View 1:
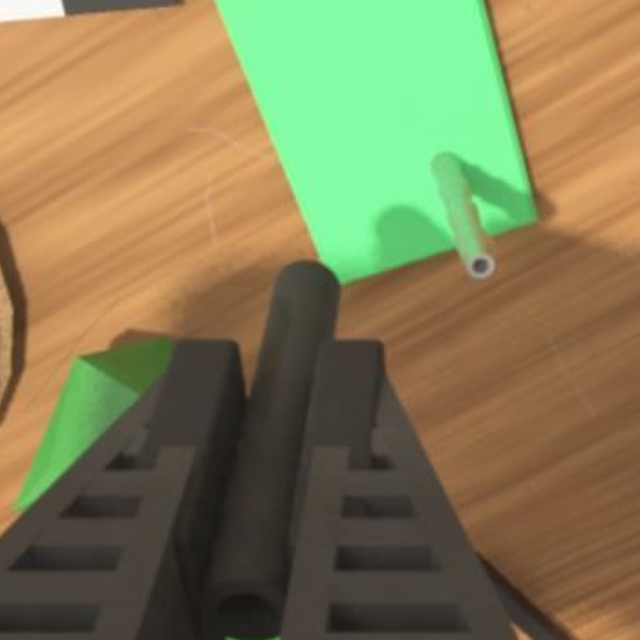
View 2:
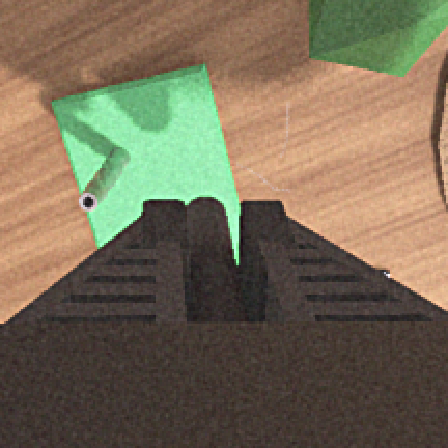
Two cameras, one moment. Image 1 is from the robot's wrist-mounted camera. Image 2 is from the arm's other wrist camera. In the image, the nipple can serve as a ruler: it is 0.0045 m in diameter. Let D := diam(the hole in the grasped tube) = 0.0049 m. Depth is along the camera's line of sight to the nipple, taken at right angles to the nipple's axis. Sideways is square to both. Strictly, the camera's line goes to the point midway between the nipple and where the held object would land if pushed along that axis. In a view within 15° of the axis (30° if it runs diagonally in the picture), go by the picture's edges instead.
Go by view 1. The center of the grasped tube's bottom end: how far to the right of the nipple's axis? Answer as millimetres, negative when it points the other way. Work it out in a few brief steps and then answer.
Leading end at (308, 287), nipple at (480, 266)
Gap along the axis ≈ 2.5 mm
Pushed straight on, it lands at (306, 276)
Its miss has a component of 171.5 px to the left
Scale that way ≈ 8.11 px/mm
Offset = 171.5 / 8.11 = 21.1 mm
Answer: -21.1
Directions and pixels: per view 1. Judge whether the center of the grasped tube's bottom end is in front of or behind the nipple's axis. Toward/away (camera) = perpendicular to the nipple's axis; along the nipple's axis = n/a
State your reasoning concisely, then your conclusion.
View 1: leading end at (308, 287), nipple at (480, 266)
View 2: leading end at (204, 216), nipple at (88, 202)
Let g be the gap along the axis, d the offset away from view 1's camera, and s the offset to the right in view 1
s ≈ -21.1 mm
In view 1 it looks -4.7 mm out along the axis: 0.54 g + 0.84 d + 0.12 s = -4.7
In view 2 it looks -9.9 mm out along the axis: 0.4 g - 0.65 d + 0.65 s = -9.9
Solving: g = 2.6 mm, d = -4.3 mm
Answer: In front
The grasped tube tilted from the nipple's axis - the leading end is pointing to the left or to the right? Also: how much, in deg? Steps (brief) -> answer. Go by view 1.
Leading end at (308, 287)
50 mm back along its center line: (250, 595)
If it were straight, that would be at (346, 588)
The difference has a component of 93.7 px to the left
At about 11.52 px/mm, that's 93.7 / 11.52 = 8.1 mm
Its rear end leans asin(8.1 / 50) = 9° that way, so its leading end points to the right
Answer: 9° right
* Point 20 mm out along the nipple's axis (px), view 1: (513, 357)
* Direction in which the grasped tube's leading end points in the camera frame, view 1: [0.00, -0.65, 0.76]
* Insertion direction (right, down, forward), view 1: [-0.16, -0.64, 0.75]
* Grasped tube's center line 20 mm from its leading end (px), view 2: (210, 260)
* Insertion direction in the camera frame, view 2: [0.13, -0.47, 0.87]
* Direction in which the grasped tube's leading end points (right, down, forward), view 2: [-0.03, -0.47, 0.88]
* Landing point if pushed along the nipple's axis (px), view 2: (206, 212)
